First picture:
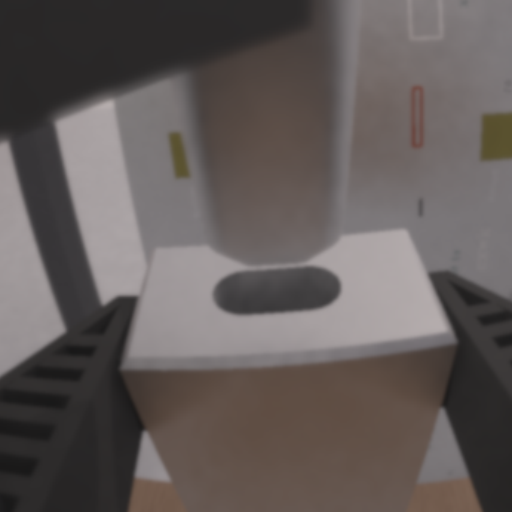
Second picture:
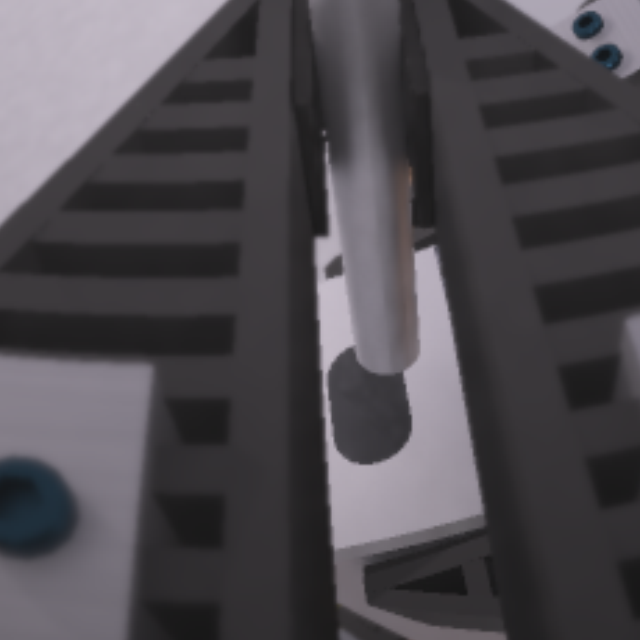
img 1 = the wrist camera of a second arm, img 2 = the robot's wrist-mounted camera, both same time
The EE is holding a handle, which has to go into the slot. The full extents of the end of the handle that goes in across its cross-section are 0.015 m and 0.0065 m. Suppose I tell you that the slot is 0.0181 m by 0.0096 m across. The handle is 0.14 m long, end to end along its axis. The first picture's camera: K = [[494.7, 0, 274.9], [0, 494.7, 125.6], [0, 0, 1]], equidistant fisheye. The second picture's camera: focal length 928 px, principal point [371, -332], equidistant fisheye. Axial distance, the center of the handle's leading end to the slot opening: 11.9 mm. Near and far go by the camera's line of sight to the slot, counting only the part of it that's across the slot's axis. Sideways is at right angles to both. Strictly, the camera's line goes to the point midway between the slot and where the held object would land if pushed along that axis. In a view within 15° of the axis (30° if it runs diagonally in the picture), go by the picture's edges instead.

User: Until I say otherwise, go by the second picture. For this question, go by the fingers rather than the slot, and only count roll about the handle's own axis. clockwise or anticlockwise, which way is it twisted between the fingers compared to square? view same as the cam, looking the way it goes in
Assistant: anticlockwise
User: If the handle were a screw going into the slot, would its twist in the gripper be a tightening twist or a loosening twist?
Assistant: It would be a loosening twist of 2 degrees.
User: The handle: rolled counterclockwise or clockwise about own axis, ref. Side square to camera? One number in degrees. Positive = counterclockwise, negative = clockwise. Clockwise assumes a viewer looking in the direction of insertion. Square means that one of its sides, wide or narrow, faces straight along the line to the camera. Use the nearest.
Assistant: +2
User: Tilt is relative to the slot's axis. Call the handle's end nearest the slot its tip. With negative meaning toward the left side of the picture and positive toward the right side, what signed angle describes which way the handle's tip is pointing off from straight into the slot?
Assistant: -16°
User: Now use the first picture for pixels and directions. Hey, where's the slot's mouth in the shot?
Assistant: [276, 289]
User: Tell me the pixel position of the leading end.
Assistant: [275, 251]
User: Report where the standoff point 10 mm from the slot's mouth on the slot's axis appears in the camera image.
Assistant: [272, 231]
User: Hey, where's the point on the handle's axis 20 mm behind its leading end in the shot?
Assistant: [265, 115]
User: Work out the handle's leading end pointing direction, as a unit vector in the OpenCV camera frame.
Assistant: [0.04, 0.76, 0.65]
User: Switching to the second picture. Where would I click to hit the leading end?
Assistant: [385, 338]
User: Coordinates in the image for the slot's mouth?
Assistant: [368, 400]
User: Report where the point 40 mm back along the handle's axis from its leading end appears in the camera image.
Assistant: [358, 70]
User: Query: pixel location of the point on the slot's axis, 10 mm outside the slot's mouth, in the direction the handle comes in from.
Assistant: [334, 364]
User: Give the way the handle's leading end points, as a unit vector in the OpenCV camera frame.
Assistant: [0.06, 0.97, 0.25]
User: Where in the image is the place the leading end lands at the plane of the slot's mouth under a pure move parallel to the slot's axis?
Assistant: [421, 383]
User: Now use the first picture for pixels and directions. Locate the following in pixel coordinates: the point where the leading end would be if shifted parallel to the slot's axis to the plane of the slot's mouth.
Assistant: [281, 323]
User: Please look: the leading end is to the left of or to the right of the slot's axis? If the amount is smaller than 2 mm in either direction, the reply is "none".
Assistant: none
